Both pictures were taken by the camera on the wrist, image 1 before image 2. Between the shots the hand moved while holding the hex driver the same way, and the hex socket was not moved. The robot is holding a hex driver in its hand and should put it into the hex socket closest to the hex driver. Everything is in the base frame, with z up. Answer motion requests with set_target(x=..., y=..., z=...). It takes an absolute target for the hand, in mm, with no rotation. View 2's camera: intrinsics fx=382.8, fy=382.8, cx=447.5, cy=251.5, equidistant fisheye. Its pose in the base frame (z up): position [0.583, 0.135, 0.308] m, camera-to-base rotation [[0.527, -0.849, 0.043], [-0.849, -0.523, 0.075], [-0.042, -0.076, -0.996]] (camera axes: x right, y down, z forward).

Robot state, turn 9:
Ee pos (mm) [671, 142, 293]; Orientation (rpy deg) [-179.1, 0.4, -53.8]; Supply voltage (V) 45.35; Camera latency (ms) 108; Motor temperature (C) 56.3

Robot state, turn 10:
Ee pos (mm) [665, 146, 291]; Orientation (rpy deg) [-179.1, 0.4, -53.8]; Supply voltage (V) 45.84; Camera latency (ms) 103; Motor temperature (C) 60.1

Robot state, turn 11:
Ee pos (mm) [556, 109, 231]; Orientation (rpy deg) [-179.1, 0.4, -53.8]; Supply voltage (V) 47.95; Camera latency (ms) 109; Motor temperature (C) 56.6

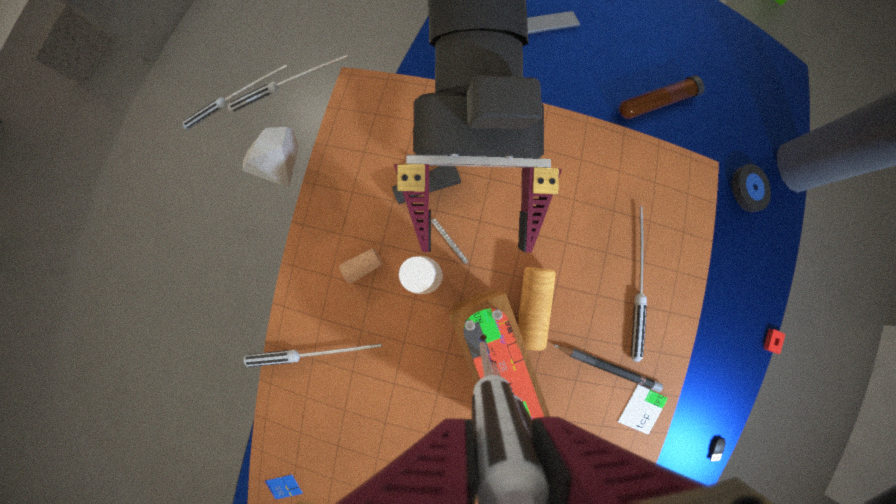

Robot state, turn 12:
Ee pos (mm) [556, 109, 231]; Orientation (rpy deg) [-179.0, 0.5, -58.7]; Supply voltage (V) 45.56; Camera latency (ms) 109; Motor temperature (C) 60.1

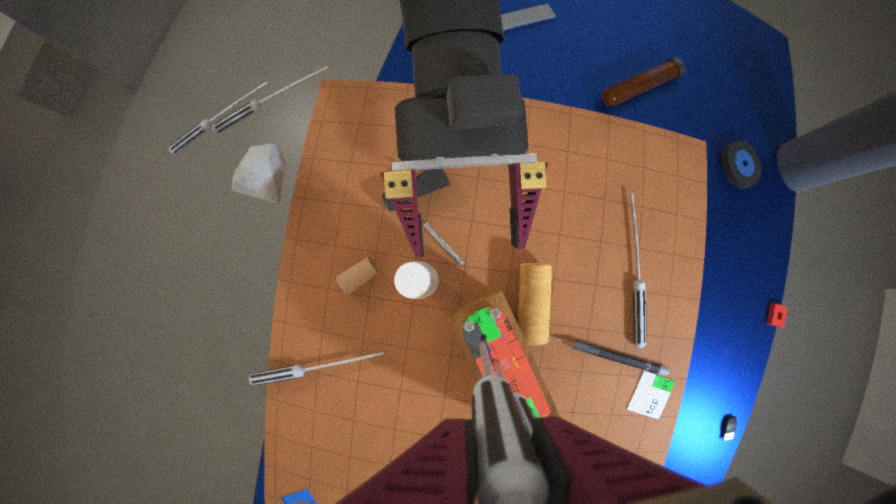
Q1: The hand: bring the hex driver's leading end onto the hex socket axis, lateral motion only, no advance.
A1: set_target(x=557, y=108, z=231)
